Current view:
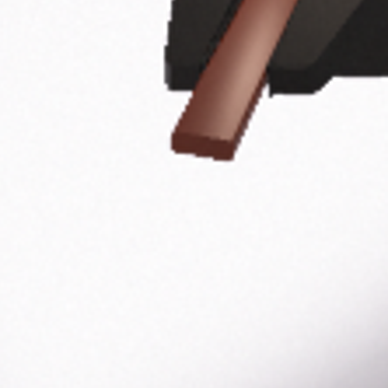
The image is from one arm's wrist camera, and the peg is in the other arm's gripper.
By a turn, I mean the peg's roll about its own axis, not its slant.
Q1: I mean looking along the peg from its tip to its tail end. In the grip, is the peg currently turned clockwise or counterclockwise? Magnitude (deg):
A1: Clockwise, 9 degrees

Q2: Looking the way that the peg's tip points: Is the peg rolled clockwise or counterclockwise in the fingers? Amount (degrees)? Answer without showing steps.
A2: Counterclockwise, 9 degrees

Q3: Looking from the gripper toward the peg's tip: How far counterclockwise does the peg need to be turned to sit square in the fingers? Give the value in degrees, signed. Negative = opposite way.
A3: -9
